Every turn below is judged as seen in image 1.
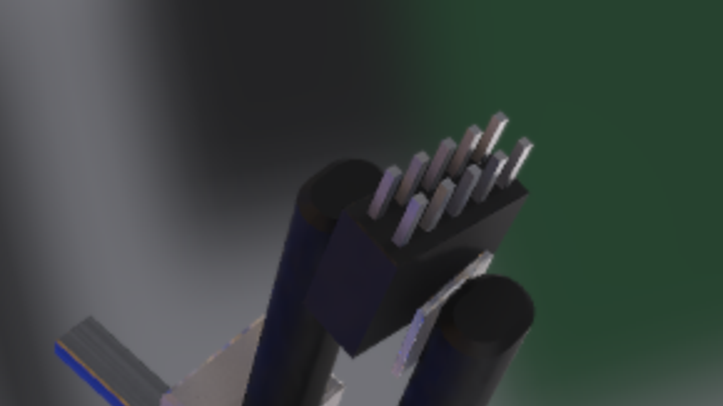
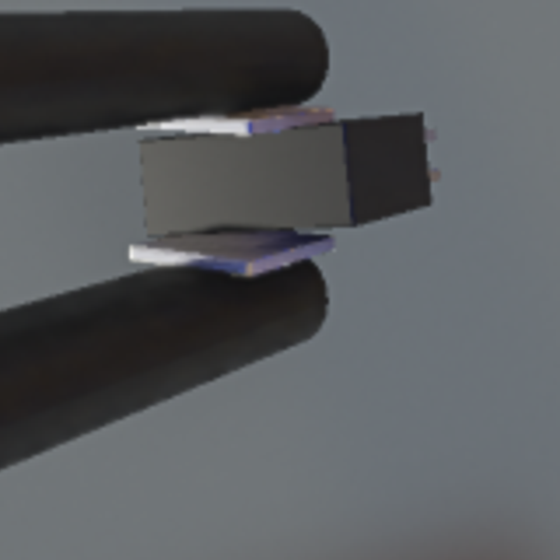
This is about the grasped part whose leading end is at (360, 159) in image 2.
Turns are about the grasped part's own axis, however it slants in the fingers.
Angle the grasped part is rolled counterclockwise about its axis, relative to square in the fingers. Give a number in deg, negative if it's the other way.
-7.2
